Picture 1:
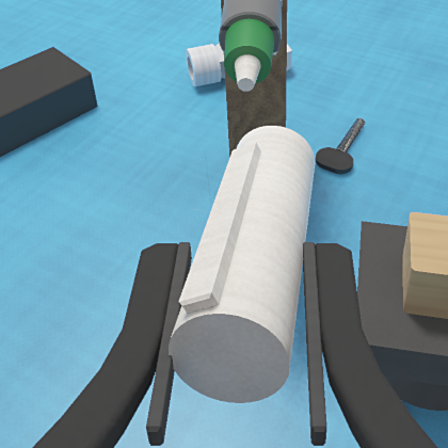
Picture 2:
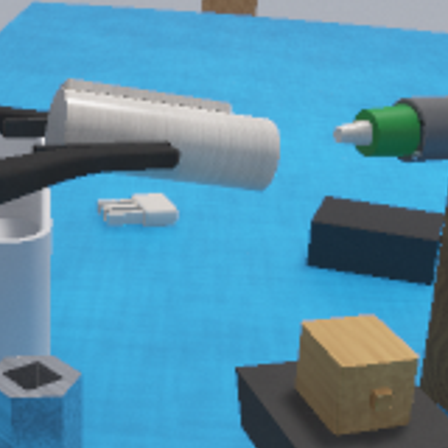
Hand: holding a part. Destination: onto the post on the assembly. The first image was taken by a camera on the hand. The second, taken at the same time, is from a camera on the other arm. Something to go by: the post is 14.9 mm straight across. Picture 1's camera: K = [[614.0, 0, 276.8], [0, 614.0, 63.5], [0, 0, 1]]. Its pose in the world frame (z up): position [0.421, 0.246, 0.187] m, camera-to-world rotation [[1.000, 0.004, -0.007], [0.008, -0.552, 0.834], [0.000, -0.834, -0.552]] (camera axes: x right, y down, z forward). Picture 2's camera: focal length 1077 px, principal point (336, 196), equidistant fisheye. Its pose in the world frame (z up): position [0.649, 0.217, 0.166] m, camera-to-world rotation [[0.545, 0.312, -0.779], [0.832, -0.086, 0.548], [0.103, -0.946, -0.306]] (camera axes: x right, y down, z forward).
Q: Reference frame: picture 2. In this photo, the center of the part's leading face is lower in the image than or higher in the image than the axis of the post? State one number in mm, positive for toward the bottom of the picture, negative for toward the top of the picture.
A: +4
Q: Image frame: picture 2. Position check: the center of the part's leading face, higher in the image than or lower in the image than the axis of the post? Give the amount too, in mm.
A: 4 mm lower
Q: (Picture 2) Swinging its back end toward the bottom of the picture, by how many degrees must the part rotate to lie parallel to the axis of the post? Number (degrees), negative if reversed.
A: +11
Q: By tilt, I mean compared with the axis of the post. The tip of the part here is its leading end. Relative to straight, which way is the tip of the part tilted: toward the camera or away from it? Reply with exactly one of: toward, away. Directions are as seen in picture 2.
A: toward
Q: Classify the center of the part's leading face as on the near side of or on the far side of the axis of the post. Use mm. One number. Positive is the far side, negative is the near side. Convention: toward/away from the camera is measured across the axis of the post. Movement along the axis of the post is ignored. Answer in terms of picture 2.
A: -7
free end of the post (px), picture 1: (245, 84)
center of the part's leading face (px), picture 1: (274, 160)
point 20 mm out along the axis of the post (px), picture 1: (241, 132)
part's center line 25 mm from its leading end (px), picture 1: (258, 229)
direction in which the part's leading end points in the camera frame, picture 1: [0.12, -0.40, 0.91]
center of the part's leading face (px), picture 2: (264, 155)
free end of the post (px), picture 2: (337, 134)
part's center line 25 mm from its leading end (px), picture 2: (174, 143)
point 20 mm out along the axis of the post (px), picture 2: (275, 139)
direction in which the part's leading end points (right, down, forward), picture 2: [0.86, 0.11, 0.50]
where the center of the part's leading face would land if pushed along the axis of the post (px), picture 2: (353, 148)
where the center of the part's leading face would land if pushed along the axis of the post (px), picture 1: (276, 89)
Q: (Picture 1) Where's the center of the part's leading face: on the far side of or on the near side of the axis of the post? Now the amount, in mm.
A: 1 mm to the far side
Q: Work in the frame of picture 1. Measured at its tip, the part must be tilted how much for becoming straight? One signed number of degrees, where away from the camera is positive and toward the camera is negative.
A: -9°
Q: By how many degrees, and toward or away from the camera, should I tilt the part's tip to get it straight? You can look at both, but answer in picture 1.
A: 9 degrees, toward the camera.
